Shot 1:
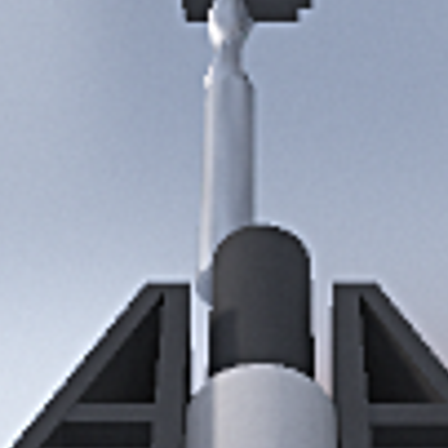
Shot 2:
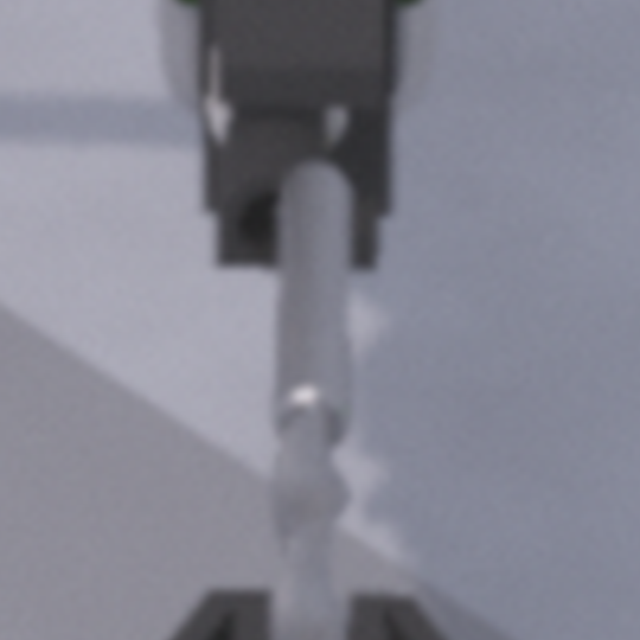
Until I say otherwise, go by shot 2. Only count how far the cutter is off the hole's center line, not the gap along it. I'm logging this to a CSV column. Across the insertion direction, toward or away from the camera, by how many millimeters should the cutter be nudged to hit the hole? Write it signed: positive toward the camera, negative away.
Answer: -3

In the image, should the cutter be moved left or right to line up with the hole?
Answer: Left

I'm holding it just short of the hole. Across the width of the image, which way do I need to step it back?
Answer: To the left.

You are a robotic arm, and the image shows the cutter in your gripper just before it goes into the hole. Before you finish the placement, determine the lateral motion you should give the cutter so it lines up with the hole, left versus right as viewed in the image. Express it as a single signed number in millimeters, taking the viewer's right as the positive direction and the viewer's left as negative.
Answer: -3 mm
